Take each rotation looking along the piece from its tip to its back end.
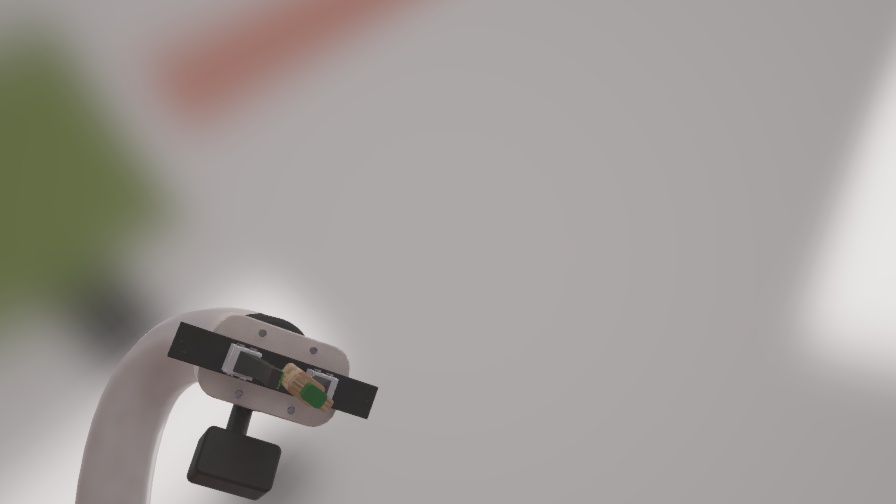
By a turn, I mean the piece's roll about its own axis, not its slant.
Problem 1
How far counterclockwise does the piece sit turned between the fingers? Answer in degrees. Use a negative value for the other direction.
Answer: -18

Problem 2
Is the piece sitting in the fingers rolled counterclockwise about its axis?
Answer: no
